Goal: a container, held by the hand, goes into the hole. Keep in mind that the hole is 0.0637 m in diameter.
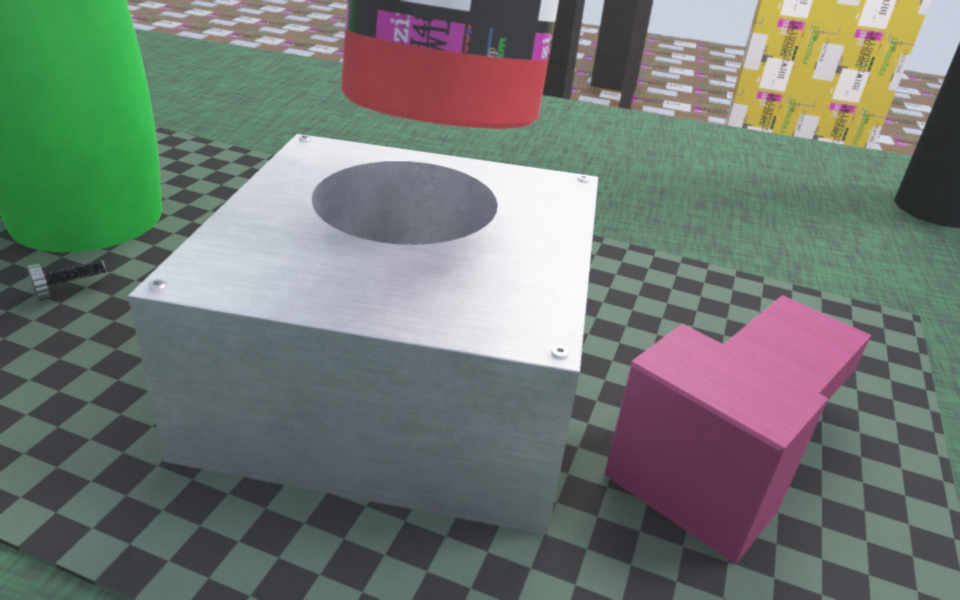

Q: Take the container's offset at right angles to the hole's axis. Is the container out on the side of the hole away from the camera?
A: No
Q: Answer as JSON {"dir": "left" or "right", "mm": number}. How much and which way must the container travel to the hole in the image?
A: {"dir": "left", "mm": 10.1}
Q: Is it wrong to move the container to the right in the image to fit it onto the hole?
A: Yes
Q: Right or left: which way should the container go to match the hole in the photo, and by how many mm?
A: Left, 10.1 mm
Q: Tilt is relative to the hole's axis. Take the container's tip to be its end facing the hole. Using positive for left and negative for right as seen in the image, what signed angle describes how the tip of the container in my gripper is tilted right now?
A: 4°
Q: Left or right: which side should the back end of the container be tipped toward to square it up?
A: Left
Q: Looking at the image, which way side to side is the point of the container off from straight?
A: Left
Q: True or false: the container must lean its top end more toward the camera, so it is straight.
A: True
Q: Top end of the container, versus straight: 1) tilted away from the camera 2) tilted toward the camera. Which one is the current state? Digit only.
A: 1
